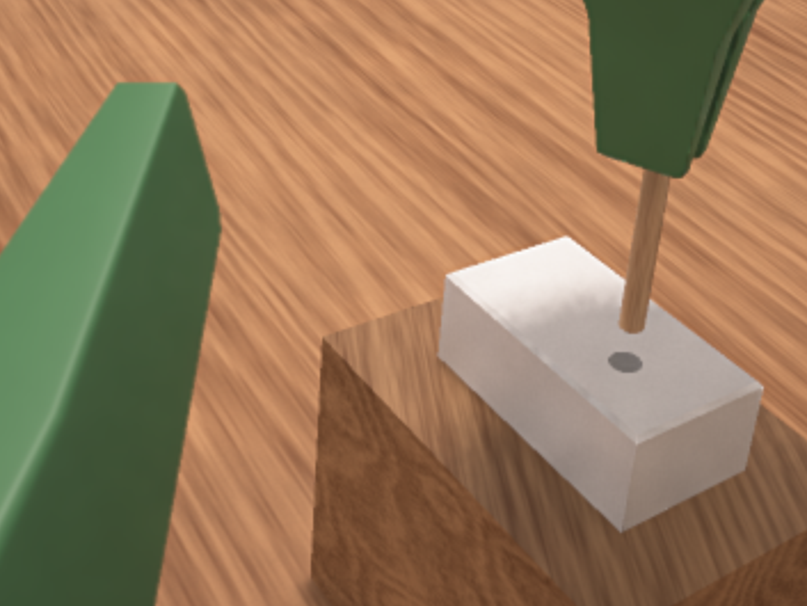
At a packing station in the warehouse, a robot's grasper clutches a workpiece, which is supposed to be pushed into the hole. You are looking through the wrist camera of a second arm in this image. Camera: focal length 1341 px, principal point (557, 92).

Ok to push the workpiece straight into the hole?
Yes. It's lined up and straight, so slide it straight in.
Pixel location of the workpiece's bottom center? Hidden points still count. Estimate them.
(631, 328)
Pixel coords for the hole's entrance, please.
(625, 362)
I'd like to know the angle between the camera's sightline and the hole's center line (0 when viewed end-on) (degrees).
54.1
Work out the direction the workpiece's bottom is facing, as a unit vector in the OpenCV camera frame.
[-0.11, 0.90, 0.42]
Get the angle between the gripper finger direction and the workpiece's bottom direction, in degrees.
0.1
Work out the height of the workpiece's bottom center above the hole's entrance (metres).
0.009
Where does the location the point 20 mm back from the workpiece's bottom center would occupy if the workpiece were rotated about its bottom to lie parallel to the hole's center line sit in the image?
(644, 246)
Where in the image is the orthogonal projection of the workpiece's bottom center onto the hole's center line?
(631, 328)
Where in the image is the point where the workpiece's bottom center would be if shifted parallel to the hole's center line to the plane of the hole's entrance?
(625, 362)
